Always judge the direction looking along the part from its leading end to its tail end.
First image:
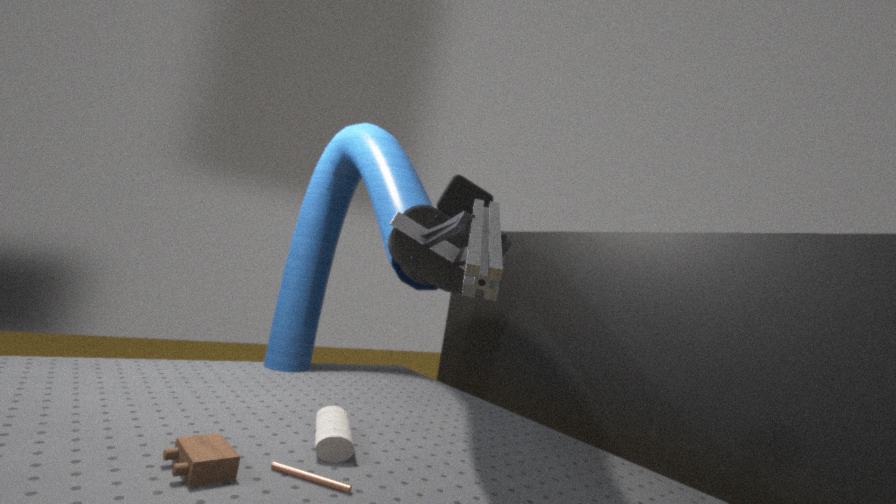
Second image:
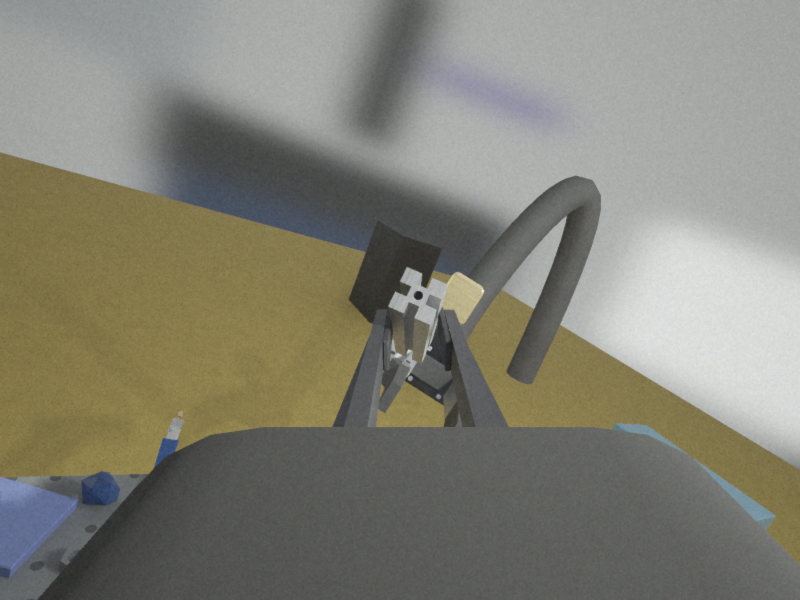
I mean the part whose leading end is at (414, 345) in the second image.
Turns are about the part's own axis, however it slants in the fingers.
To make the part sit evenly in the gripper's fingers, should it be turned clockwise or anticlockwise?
clockwise
